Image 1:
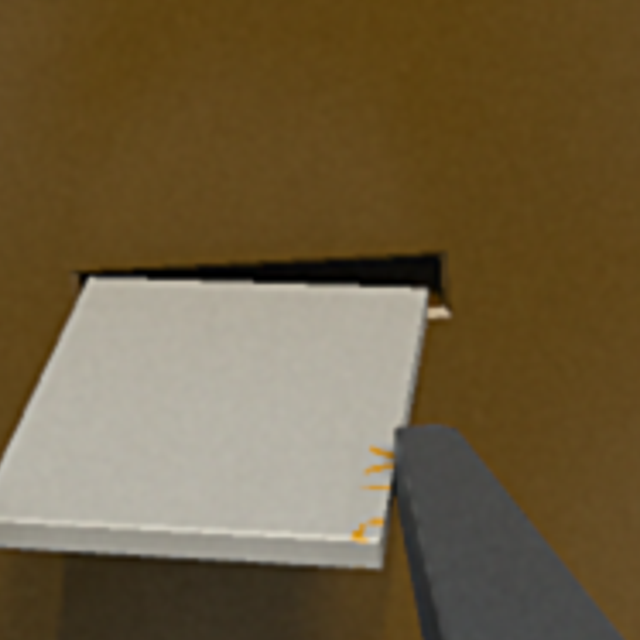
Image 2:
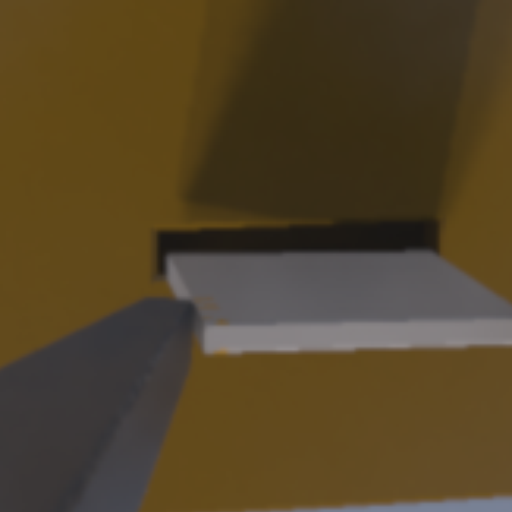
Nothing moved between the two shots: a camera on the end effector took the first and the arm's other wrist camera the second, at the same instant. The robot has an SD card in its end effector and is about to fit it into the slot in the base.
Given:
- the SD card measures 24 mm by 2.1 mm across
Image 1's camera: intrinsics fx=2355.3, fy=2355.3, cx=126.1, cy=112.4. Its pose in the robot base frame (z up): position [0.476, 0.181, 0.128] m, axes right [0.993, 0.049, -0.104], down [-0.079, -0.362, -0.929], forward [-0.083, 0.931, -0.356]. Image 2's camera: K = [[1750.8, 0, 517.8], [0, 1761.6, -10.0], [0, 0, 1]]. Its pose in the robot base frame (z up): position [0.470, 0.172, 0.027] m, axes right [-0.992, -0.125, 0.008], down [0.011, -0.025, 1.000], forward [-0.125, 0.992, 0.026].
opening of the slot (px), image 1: (259, 293)
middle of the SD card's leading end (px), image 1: (256, 295)
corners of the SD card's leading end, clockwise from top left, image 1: (89, 276), (427, 287), (427, 314), (92, 302)
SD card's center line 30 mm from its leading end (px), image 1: (180, 525)
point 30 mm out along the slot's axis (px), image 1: (236, 512)
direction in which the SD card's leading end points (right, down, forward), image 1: [0.20, -0.38, 0.90]
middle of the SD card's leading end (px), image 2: (302, 264)
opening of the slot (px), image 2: (300, 248)
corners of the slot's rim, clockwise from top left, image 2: (156, 230), (440, 220), (440, 264), (156, 276)
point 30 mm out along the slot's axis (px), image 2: (320, 315)
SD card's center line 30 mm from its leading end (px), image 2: (365, 328)
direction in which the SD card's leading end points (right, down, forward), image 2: [-0.28, -0.01, 0.96]
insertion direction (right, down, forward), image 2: [-0.17, -0.02, 0.98]
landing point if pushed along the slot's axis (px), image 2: (300, 259)
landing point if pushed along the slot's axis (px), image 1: (258, 280)

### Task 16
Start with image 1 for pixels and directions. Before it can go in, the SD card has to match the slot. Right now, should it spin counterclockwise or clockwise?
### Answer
counterclockwise

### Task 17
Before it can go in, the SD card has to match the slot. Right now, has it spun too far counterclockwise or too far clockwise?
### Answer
clockwise

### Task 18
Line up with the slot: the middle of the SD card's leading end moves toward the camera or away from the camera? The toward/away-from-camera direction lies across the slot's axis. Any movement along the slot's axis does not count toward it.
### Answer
away

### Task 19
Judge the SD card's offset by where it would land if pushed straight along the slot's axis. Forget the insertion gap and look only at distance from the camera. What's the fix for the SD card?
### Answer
Move it away from the camera.

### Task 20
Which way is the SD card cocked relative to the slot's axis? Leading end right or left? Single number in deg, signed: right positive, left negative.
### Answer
6

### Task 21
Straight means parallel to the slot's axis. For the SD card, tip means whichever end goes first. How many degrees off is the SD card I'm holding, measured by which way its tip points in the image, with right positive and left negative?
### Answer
6°

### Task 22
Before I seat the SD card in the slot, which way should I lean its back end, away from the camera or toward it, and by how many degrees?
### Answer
Toward the camera, by 2 degrees.

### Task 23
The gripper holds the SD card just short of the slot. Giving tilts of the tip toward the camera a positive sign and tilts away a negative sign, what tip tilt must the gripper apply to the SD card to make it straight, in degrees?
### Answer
-2°

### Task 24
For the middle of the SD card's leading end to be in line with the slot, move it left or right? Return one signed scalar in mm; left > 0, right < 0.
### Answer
-0.2

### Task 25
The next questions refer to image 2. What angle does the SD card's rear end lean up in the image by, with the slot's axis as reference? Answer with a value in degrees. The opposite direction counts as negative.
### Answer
1
